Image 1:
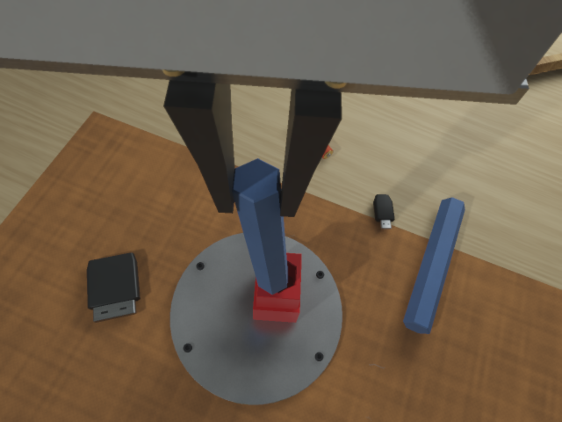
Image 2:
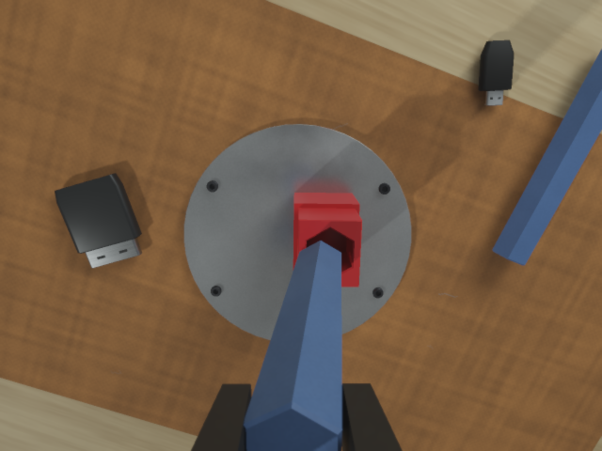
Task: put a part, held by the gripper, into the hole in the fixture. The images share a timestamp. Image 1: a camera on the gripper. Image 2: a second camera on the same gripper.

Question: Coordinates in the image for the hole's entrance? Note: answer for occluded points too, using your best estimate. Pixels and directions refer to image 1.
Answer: (279, 274)
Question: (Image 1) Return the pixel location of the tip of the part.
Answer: (273, 279)
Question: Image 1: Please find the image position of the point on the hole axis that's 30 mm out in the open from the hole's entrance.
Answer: (282, 256)
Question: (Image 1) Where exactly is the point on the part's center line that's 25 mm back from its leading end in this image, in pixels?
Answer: (270, 263)
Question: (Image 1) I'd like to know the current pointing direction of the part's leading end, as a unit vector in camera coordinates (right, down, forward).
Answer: [0.04, 0.48, 0.88]
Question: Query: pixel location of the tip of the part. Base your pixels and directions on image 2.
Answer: (320, 263)
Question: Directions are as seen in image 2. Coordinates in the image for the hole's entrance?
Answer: (329, 254)
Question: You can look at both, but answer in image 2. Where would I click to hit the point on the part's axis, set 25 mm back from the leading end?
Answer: (317, 285)
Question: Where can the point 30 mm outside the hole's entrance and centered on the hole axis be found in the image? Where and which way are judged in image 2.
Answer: (335, 282)
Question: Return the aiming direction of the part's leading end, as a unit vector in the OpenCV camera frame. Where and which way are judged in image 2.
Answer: [0.09, -0.22, 0.97]
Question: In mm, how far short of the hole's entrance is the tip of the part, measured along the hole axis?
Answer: 1.0 mm
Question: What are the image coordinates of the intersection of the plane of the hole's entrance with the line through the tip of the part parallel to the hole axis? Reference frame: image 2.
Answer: (320, 262)
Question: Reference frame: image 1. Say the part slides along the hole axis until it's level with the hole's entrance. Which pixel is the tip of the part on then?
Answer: (273, 279)
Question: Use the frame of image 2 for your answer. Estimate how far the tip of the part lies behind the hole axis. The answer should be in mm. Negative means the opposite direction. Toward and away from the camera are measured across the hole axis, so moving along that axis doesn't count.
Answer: 2.6
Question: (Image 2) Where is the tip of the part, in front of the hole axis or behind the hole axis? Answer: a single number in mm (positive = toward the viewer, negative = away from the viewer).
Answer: -2.6
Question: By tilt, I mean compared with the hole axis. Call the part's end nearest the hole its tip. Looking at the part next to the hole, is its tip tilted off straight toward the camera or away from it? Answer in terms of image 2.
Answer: Its tip is tilted off away from the camera.
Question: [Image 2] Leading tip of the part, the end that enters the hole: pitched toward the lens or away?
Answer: Away
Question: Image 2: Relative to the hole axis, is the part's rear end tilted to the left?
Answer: yes
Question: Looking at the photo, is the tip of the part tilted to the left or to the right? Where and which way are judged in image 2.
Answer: To the right.
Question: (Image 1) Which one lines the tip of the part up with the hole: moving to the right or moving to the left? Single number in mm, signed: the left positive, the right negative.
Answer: -3.4
